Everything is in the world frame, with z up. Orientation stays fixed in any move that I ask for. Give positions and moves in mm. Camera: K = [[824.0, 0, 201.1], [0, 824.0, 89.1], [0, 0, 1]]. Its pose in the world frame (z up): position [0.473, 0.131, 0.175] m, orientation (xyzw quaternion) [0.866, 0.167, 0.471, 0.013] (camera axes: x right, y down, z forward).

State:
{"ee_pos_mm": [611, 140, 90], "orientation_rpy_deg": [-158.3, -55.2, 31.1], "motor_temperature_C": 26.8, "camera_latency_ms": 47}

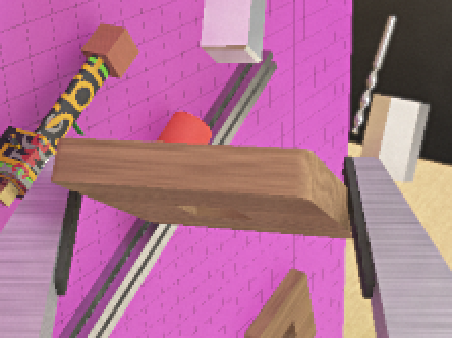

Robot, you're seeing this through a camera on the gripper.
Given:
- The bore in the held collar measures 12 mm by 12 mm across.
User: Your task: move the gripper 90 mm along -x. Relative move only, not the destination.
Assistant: [-90, 0, 0]
